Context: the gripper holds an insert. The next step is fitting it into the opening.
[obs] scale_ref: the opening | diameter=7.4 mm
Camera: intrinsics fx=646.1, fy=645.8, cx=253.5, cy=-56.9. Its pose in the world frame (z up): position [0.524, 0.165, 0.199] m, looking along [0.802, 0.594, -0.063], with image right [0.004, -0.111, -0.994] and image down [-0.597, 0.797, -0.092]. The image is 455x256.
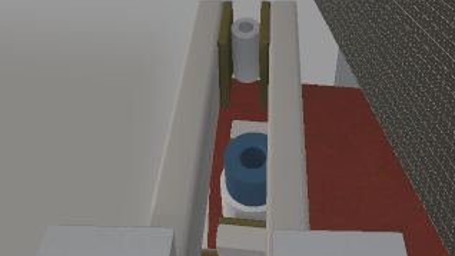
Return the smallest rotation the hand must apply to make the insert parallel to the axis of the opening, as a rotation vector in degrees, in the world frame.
[0, 0, 1]
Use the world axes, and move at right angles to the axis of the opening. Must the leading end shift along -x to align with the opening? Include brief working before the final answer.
Move right ≈ 0.8 mm, along [0.03, -0.13, -0.99]
Move farther from the camera ≈ 7.5 mm, along [1.00, 0.00, 0.03]
x: 0.8 × 0.03 + 7.5 × 1.0 = 7.5 mm
Final answer: No
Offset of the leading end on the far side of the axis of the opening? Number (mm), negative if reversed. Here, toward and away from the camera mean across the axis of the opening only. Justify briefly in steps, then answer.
Leading end at (247, 72), opening at (253, 156)
Gap along the axis ≈ 43.0 mm
Pushed straight in, it lands at (251, 180)
Its miss has a component of 23.7 px closer to the camera
Scale that way ≈ 3.18 px/mm
Offset = 23.7 / 3.18 = 7.5 mm
Final answer: -7.5
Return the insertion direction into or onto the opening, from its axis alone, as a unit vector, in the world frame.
[0.00, 0.99, -0.13]
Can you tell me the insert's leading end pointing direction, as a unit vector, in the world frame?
[0.02, 0.99, -0.13]
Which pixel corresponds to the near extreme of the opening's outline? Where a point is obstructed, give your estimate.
(253, 168)
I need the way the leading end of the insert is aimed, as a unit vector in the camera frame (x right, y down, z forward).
[0.02, 0.79, 0.61]
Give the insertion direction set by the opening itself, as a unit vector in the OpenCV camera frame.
[0.02, 0.80, 0.60]
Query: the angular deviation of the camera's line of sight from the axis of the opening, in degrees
35
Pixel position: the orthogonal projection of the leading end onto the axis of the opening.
(250, 48)
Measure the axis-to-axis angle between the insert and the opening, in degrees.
1
